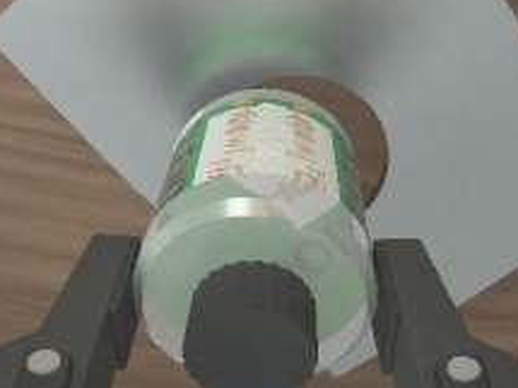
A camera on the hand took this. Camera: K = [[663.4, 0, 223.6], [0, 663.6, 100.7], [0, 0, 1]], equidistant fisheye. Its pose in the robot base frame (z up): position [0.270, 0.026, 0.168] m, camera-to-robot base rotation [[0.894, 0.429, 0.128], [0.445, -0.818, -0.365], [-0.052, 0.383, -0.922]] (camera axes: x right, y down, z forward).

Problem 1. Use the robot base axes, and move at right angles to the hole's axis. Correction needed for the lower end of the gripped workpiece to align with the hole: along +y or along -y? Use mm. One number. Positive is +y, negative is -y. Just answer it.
1

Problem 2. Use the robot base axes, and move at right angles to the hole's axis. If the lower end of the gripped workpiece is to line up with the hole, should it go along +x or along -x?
+x

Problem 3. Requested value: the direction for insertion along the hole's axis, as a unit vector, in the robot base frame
[0.00, 0.00, -1.00]

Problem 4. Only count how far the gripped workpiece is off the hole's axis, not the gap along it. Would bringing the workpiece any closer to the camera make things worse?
Yes

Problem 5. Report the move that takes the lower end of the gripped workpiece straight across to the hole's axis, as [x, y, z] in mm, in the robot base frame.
[8.6, 1.2, 0.0]

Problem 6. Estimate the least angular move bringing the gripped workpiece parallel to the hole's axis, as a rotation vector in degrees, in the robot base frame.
[-1, 2, 0]

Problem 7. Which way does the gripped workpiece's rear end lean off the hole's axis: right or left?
Left

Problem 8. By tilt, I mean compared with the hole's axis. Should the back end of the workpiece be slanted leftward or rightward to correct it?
It should be slanted rightward.

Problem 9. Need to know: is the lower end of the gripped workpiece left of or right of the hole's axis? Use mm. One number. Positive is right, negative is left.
-8

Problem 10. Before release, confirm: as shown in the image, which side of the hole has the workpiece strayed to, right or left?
Left

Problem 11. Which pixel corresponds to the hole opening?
[296, 163]

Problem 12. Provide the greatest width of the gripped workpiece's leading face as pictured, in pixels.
163 px

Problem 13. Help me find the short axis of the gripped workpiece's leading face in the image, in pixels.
143 px

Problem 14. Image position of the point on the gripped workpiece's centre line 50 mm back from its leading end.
[253, 311]

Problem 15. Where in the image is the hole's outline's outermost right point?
[389, 157]

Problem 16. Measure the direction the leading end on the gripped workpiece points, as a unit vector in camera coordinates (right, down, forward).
[0.09, -0.39, 0.92]

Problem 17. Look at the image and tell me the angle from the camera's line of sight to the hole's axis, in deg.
28°

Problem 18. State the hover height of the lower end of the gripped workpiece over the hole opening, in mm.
9 mm

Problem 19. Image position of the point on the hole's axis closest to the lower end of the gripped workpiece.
[298, 181]

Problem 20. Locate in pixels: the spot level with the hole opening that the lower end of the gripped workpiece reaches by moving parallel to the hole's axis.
[263, 152]

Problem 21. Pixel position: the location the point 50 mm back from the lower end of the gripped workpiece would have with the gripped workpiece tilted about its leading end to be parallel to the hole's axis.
[263, 310]
